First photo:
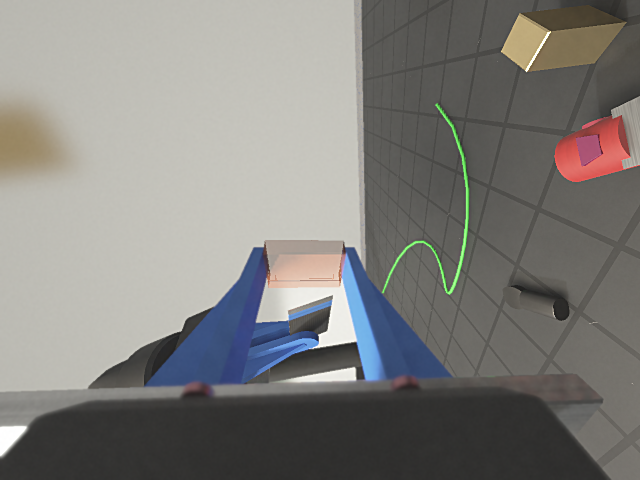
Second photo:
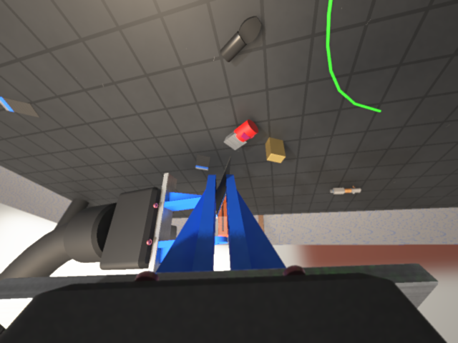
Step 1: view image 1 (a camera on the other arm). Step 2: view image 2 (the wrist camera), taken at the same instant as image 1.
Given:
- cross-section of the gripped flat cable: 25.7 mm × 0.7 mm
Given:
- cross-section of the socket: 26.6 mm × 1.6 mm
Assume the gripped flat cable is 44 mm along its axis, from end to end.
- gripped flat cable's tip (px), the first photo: (311,303)
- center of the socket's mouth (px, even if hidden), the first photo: (304,280)
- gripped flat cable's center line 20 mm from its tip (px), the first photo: (310,320)
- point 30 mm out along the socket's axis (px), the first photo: (304,311)
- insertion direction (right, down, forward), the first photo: [0.05, -0.70, -0.71]
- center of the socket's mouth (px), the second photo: (222,214)
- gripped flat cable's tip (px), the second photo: (222,202)
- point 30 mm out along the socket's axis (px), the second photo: (223,202)
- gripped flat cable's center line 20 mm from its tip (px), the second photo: (222,192)
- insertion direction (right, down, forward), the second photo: [-0.03, 0.48, 0.87]
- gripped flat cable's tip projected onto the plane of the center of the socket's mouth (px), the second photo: (222,210)
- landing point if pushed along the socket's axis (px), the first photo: (311,280)
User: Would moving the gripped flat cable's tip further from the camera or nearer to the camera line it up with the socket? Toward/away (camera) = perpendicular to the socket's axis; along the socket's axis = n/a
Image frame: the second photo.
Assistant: nearer
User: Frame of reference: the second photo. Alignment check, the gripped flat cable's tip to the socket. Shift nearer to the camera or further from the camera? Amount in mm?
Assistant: 3.4 mm nearer
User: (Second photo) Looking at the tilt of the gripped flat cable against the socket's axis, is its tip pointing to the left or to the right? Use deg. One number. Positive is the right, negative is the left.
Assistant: 0
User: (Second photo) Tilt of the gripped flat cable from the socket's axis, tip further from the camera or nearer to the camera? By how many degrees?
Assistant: 0°
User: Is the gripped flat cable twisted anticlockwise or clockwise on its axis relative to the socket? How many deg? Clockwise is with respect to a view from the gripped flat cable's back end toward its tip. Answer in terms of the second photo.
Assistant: 20° clockwise
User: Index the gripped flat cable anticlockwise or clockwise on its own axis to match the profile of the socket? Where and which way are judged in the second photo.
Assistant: anticlockwise
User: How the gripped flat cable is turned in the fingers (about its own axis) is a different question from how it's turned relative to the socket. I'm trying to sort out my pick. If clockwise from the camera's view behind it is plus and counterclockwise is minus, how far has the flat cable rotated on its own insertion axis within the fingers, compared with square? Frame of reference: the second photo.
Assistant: 20°
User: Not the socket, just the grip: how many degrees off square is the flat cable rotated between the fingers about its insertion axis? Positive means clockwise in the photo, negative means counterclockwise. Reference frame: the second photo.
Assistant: 20°
